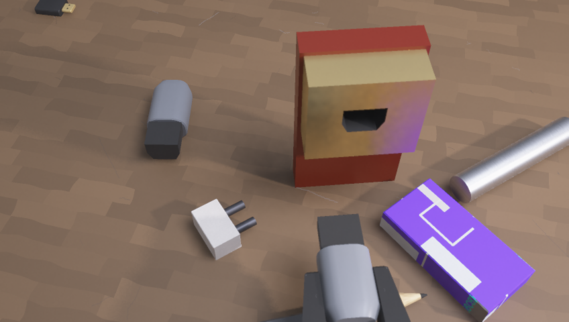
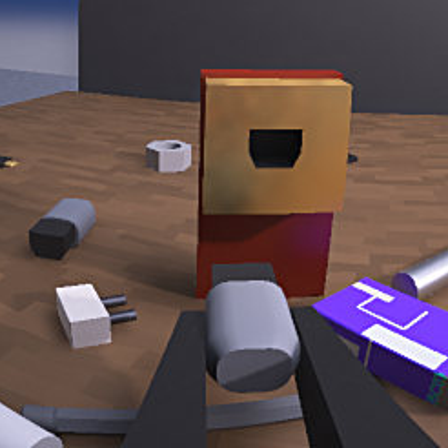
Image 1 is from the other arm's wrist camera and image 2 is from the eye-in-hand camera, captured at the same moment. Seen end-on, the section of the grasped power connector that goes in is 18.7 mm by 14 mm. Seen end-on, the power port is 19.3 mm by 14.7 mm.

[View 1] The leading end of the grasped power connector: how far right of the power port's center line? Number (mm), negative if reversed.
-20
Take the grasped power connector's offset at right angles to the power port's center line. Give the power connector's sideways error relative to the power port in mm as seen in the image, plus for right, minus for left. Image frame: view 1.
-20 mm
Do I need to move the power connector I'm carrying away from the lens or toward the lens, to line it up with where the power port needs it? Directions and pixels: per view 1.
I need to move it toward the lens.
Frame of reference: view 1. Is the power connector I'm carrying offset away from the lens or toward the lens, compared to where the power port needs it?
It's offset away from the lens.
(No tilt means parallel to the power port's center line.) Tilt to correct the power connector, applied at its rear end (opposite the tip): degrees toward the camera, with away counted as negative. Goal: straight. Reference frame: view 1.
-5°
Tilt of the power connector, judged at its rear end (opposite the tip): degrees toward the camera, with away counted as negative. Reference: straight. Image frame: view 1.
5°
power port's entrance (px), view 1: (363, 120)
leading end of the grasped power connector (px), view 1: (337, 223)
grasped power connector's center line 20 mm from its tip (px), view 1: (343, 261)
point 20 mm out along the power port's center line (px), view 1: (371, 156)
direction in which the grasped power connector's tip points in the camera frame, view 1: [-0.07, -0.75, 0.66]
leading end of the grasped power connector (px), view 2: (241, 282)
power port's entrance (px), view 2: (275, 148)
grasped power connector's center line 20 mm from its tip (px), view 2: (245, 311)
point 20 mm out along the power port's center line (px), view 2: (284, 165)
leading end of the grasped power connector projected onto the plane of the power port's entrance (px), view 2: (235, 243)
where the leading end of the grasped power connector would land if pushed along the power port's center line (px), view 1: (328, 172)
